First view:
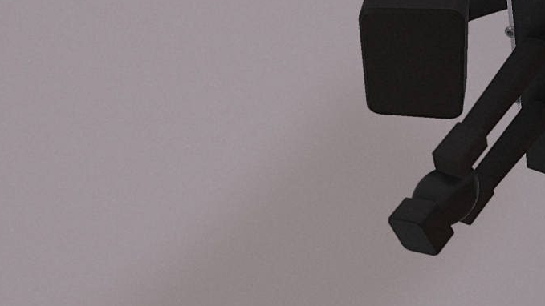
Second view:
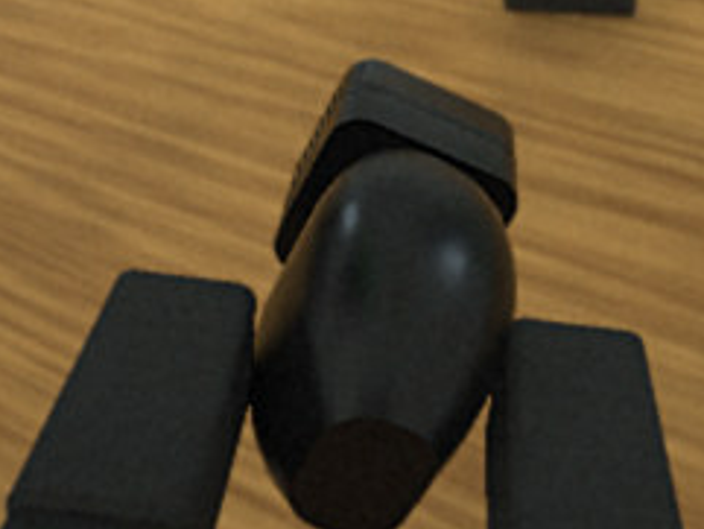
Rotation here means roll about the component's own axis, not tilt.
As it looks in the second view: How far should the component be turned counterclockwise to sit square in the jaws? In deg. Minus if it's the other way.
20

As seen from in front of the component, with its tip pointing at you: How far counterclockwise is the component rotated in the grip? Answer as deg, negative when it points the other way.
20

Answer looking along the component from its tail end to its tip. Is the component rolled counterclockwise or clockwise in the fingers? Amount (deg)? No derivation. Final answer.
clockwise, 20 degrees

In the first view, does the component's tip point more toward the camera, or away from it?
toward

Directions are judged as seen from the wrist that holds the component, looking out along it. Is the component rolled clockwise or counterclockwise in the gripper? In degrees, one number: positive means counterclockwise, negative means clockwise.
-20
